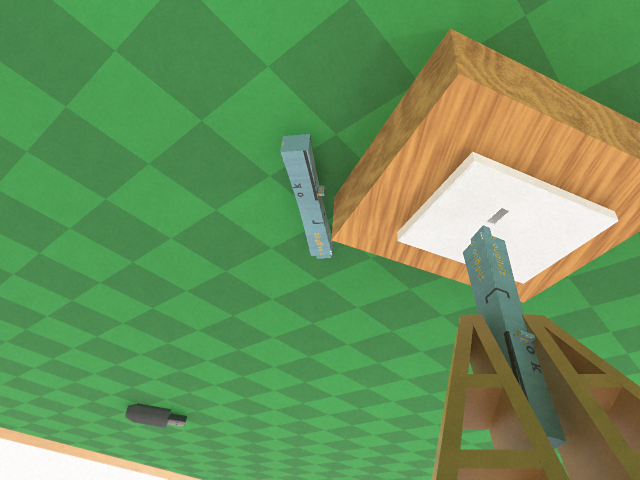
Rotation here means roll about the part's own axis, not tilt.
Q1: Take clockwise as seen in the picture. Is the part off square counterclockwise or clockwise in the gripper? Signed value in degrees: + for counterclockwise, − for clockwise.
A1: -22
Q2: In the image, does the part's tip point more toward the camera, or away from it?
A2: Away
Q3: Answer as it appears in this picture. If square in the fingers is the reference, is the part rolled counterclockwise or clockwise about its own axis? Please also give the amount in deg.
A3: Clockwise, 22°
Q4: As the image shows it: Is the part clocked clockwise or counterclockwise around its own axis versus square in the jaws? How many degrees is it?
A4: Clockwise, 22°
